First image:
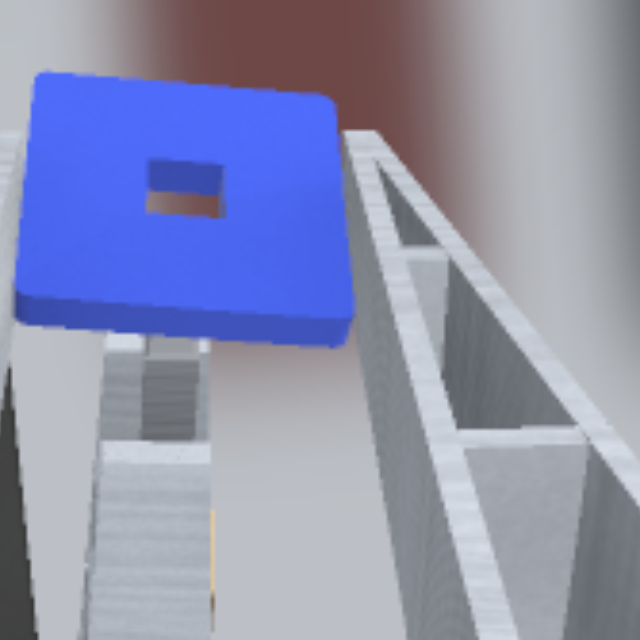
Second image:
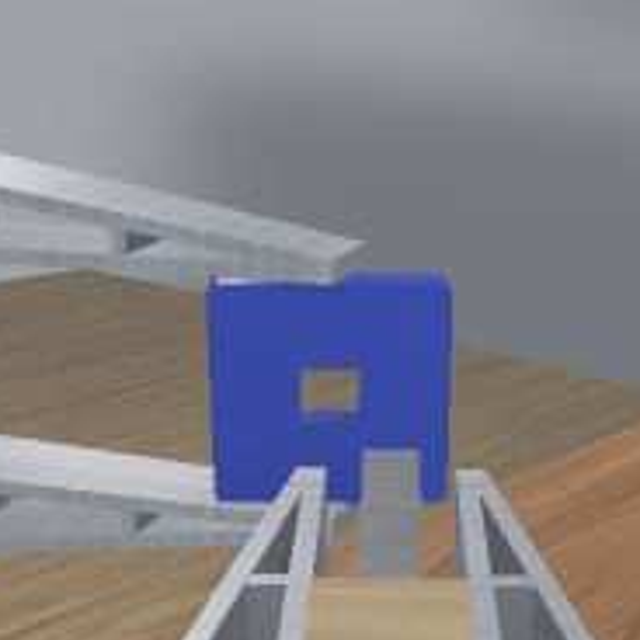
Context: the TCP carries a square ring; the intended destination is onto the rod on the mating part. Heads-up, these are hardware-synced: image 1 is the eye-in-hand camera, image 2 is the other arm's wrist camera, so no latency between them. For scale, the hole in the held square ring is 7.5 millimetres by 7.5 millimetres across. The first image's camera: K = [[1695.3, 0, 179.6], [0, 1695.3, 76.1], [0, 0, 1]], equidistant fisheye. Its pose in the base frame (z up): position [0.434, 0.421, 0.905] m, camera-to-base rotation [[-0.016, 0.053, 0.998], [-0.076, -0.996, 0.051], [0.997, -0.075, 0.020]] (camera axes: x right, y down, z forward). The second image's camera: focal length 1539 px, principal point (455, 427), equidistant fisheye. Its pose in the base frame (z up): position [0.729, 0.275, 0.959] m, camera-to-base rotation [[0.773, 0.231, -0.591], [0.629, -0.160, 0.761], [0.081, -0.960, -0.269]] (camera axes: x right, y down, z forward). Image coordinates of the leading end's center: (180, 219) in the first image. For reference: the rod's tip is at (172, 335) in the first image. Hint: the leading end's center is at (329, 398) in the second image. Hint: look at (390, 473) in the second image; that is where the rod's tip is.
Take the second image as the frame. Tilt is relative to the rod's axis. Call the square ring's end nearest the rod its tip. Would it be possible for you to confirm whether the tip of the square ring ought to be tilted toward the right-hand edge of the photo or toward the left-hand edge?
It ought to be tilted toward the left-hand edge.

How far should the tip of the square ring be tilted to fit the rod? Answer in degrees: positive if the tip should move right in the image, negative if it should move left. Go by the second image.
-2°

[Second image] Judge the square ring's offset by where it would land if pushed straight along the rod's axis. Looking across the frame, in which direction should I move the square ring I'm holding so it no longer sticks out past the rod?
To the right.

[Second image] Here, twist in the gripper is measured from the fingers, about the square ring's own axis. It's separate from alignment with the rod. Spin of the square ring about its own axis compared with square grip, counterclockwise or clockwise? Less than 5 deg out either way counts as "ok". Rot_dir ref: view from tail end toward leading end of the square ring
ok

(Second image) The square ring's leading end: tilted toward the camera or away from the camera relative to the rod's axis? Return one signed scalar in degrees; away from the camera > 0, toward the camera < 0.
4

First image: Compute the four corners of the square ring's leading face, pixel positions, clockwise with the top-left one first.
(32, 102), (327, 127), (348, 351), (10, 326)

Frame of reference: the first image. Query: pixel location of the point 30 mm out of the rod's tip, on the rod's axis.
(182, 130)

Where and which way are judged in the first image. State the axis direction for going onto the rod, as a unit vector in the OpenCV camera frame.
[-0.04, 0.78, 0.62]

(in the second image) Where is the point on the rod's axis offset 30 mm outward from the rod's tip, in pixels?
(391, 386)

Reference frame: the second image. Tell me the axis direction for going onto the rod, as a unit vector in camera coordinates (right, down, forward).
[0.04, 0.35, -0.94]

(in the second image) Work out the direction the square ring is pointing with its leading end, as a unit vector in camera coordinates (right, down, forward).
[0.06, 0.42, -0.90]

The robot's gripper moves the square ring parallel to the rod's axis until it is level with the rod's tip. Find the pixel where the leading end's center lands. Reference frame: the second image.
(320, 472)

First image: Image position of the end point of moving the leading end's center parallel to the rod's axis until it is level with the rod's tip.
(171, 389)

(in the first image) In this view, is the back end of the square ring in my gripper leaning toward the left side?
No

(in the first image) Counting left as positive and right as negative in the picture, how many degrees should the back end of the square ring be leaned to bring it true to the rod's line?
4°
